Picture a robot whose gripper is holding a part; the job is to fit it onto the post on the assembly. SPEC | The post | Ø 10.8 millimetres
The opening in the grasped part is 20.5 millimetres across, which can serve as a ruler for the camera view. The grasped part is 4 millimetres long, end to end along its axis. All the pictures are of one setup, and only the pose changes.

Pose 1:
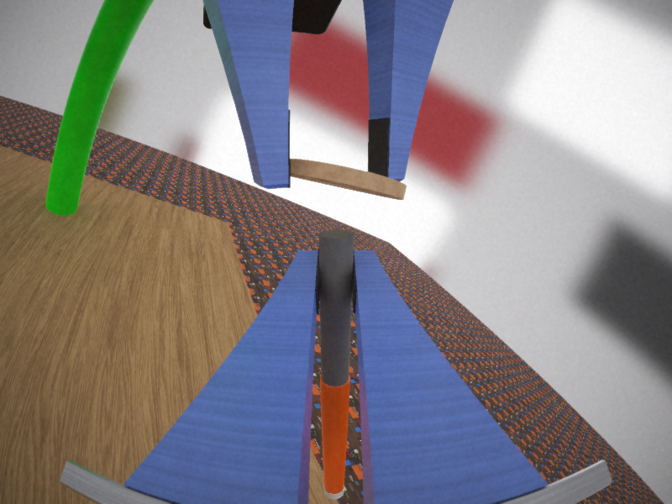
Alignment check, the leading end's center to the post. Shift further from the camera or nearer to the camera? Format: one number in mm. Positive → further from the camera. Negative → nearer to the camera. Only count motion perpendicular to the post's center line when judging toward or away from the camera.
-0.9
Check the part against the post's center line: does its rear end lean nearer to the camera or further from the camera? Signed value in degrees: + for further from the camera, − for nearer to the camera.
8.4
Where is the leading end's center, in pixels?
[342, 186]
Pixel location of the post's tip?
[336, 233]

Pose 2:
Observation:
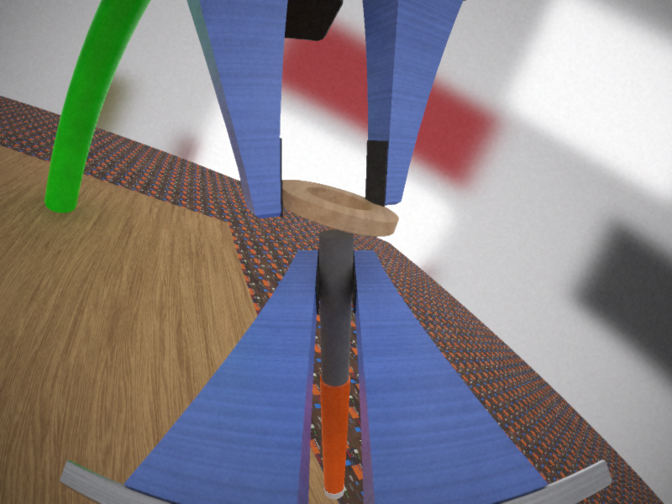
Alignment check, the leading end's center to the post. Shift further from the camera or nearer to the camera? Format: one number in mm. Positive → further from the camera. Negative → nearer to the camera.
0.3
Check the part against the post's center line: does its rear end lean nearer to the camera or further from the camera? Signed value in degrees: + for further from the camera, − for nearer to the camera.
-1.8
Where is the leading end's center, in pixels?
[335, 211]
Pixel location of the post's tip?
[336, 233]

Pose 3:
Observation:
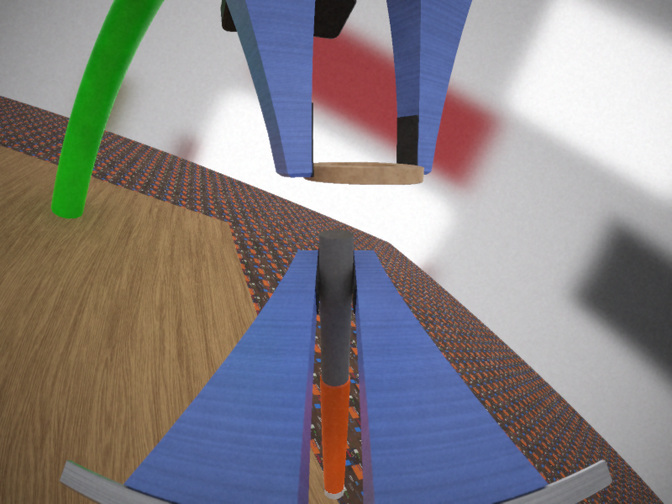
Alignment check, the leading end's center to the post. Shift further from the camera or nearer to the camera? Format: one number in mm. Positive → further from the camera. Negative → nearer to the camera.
-5.7
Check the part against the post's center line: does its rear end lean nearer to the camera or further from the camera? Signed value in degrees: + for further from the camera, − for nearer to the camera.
-0.4
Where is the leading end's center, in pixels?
[363, 178]
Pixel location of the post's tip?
[336, 233]

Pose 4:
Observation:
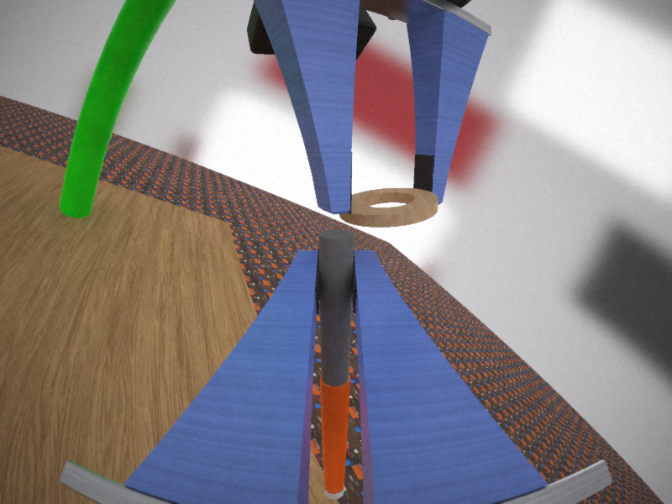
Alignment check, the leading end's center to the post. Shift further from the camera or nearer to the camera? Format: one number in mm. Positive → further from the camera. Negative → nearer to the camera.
-23.3
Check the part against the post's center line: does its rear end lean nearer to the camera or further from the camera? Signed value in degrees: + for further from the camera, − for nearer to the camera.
-5.8
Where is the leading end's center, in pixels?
[388, 210]
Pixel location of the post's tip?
[336, 233]

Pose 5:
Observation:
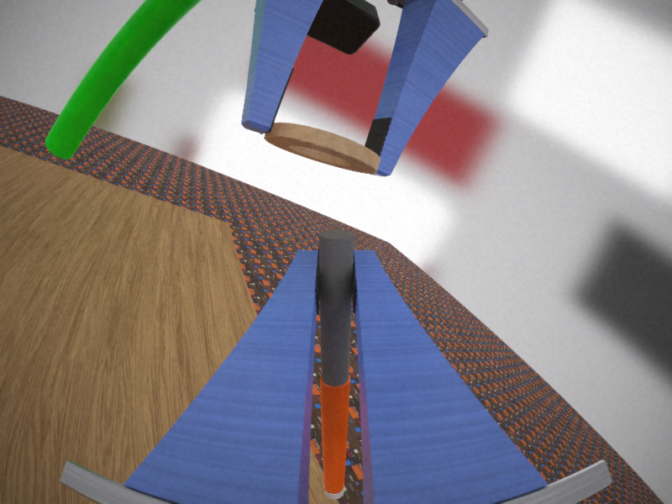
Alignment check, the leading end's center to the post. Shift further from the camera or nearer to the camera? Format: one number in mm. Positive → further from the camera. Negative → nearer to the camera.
-8.2
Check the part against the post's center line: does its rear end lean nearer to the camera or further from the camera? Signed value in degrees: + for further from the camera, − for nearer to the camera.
9.3
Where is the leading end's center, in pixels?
[319, 156]
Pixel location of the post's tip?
[336, 233]

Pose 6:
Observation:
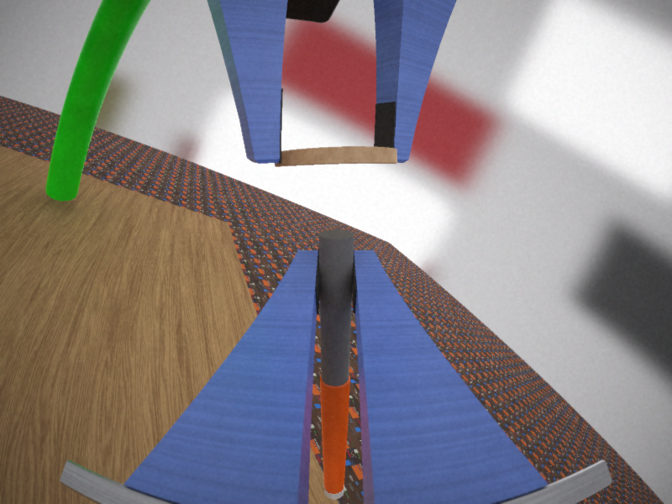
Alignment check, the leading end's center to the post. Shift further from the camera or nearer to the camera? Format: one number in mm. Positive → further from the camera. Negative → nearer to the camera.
-4.7
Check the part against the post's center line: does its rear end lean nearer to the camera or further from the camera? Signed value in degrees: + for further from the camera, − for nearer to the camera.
2.7
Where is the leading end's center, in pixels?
[335, 164]
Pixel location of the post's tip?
[336, 233]

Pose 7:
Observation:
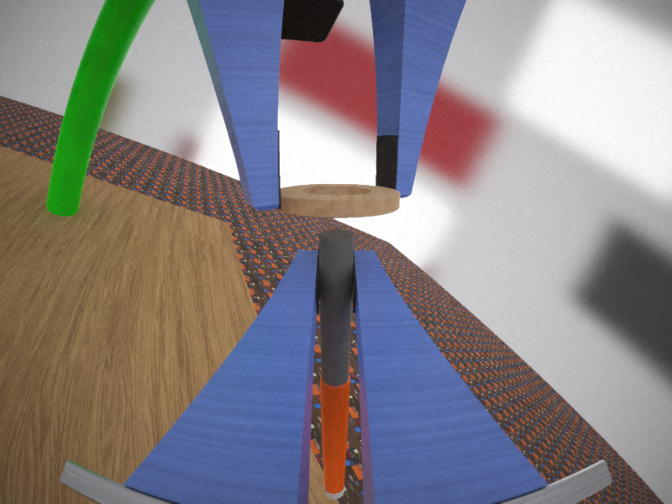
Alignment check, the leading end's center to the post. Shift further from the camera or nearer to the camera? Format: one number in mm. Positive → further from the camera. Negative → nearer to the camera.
0.0
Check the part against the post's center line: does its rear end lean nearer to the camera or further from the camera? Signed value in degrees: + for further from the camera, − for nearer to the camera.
0.0
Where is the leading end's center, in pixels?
[336, 204]
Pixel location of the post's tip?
[336, 233]

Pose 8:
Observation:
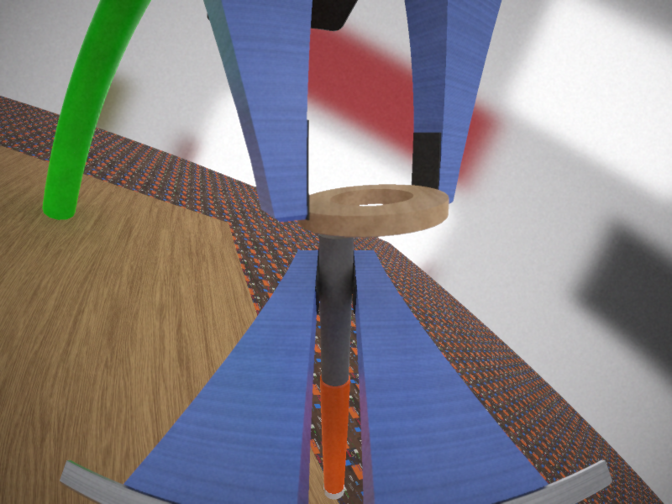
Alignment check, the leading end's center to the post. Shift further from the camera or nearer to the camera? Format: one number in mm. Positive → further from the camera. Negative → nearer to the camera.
15.4
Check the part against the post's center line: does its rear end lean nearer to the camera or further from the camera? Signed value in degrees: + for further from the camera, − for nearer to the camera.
-2.4
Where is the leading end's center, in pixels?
[372, 213]
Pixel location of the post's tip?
[336, 233]
